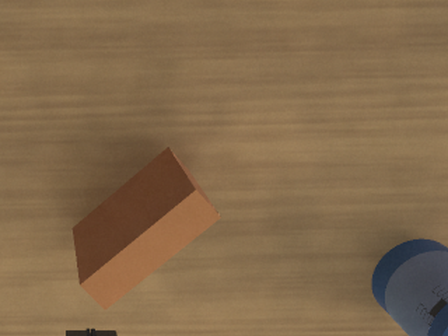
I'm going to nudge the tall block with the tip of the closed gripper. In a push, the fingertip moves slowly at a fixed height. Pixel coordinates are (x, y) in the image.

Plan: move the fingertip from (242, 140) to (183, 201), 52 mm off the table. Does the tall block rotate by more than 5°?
No.
